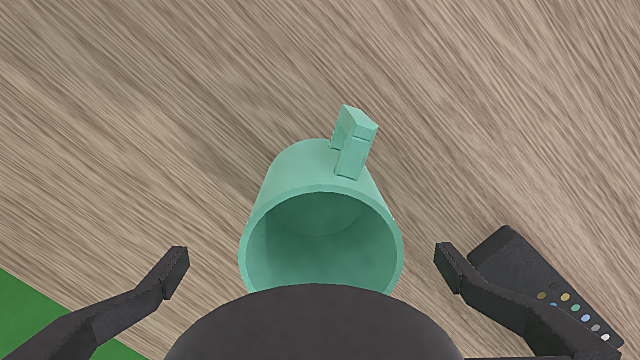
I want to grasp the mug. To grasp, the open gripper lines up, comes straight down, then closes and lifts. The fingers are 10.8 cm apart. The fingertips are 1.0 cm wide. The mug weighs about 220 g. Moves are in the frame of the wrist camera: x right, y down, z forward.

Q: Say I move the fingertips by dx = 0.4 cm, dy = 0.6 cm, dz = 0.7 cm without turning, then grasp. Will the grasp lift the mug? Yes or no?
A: No

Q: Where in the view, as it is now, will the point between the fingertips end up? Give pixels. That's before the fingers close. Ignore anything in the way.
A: (321, 263)

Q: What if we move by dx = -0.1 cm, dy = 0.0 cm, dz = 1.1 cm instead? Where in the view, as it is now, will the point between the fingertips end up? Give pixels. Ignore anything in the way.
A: (312, 248)

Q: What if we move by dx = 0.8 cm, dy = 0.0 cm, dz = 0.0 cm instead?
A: (330, 253)

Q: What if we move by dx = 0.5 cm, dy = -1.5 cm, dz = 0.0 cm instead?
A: (323, 219)

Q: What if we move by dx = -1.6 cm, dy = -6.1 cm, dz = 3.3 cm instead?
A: (284, 127)
